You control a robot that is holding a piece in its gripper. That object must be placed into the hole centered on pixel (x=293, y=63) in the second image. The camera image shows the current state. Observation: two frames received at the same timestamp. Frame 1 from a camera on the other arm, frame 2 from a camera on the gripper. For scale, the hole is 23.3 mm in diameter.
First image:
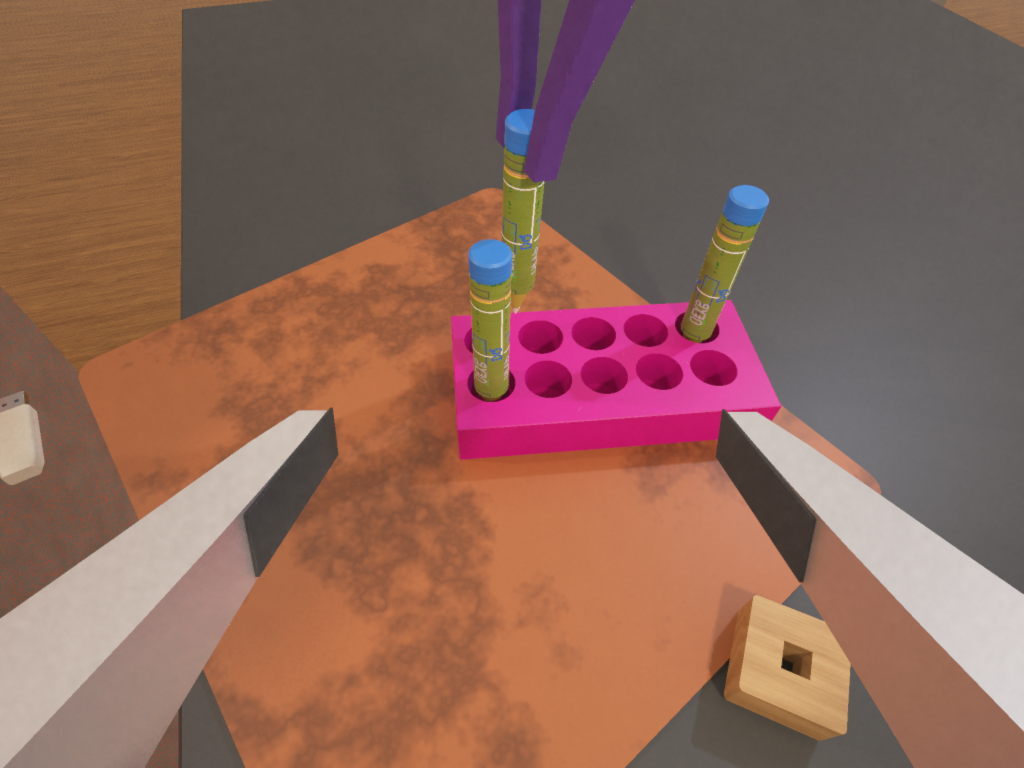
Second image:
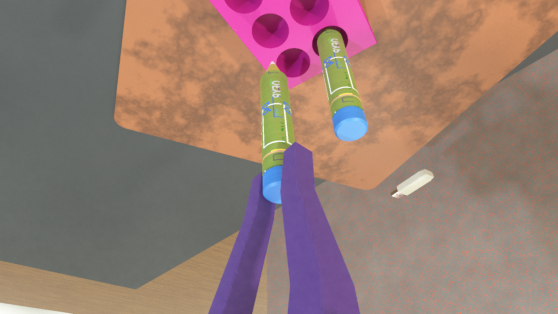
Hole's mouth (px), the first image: (487, 339)
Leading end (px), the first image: (515, 312)
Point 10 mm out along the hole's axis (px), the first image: (486, 326)
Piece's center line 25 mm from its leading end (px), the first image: (517, 275)
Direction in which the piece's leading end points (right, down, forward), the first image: [-0.04, 0.59, 0.81]
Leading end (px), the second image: (272, 62)
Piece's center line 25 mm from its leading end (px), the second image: (274, 86)
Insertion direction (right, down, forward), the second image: [-0.04, -0.77, 0.64]
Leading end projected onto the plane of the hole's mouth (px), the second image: (272, 52)
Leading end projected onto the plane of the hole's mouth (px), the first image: (514, 327)

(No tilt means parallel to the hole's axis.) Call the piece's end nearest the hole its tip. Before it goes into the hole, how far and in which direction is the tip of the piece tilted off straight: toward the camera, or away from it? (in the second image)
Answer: 2° away from the camera

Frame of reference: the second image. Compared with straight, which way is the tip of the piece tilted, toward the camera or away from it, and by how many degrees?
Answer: Away from the camera, 2°

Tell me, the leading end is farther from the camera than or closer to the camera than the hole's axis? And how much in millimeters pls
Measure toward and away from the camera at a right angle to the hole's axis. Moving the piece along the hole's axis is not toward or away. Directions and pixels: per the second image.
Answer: 10 mm closer

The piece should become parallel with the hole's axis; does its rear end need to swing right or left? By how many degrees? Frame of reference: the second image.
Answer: 1° left

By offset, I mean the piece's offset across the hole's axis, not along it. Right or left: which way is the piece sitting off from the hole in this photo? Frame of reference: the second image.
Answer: left

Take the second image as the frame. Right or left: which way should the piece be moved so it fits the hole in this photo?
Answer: right

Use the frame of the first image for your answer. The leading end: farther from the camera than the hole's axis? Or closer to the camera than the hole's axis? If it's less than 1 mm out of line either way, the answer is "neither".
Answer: Farther
